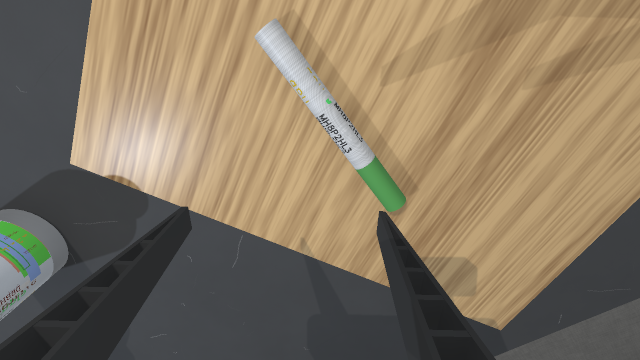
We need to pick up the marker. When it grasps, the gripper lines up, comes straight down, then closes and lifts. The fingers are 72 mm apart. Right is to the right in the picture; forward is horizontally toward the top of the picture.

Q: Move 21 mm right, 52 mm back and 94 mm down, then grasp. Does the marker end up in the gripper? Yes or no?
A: No

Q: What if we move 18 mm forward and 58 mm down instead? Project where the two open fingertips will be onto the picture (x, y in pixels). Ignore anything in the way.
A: [227, 132] and [362, 135]

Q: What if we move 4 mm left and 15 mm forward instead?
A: [171, 181] and [369, 186]

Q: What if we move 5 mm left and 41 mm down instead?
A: [212, 174] and [353, 177]

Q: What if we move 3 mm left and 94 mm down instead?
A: [242, 142] and [350, 145]

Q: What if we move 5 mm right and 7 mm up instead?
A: [195, 228] and [394, 233]

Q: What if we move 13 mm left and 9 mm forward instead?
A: [151, 196] and [344, 201]

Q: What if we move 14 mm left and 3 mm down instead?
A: [159, 212] and [341, 217]

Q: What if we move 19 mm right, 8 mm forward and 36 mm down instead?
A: [256, 163] and [407, 167]
